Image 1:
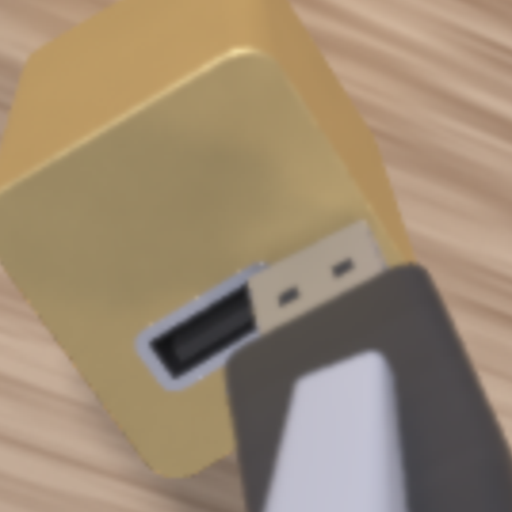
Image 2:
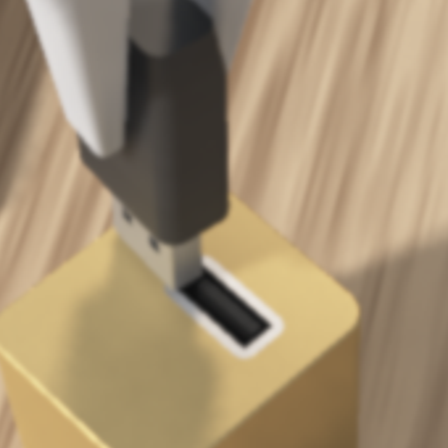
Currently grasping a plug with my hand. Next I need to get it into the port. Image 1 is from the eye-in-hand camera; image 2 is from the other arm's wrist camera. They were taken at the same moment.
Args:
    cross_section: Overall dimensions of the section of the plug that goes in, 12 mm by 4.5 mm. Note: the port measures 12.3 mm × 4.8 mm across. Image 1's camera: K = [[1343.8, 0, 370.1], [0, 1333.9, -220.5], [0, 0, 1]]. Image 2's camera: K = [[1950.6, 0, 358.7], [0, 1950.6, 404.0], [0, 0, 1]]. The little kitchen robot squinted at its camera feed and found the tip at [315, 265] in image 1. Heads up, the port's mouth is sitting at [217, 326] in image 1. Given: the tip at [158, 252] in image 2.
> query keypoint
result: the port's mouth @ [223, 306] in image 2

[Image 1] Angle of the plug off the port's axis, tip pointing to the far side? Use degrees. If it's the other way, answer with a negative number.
-4
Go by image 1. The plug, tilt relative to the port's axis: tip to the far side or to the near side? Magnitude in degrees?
4° to the near side
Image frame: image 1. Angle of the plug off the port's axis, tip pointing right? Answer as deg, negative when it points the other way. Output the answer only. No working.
-4
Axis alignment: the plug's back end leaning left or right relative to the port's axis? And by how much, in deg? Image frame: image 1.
4° right
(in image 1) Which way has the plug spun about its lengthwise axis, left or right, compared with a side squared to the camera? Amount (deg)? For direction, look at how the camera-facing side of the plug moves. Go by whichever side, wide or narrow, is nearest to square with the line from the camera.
9° left
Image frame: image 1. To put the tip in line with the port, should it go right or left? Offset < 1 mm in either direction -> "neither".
left
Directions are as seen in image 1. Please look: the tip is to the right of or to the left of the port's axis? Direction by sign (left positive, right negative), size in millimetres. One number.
-10
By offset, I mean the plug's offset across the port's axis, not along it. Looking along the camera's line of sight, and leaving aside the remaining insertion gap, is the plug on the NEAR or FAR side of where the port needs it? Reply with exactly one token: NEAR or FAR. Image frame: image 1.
NEAR
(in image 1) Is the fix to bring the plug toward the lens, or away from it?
Away from the lens, 5 mm.
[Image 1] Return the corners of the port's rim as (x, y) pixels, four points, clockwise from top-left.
[146, 342], [261, 272], [288, 311], [173, 381]
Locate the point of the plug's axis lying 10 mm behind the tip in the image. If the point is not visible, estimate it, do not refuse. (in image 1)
[335, 331]
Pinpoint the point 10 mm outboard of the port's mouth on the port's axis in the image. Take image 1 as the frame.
[221, 392]
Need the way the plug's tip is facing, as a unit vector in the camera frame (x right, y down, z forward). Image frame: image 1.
[-0.21, -0.22, 0.95]
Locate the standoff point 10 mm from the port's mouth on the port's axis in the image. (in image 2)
[218, 257]
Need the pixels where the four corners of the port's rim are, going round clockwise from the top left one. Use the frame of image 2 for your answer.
[172, 287], [202, 263], [274, 326], [244, 350]
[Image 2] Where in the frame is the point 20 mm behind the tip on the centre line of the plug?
[150, 136]
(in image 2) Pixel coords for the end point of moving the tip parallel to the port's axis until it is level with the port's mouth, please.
[158, 255]
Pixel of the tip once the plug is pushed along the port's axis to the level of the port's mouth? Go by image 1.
[314, 262]
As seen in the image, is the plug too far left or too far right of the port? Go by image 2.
Too far left
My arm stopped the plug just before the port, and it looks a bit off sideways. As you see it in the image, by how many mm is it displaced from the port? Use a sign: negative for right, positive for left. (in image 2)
+7 mm
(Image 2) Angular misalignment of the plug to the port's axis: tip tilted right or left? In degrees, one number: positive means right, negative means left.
-3
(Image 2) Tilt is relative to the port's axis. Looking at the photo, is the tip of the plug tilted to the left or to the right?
To the left.
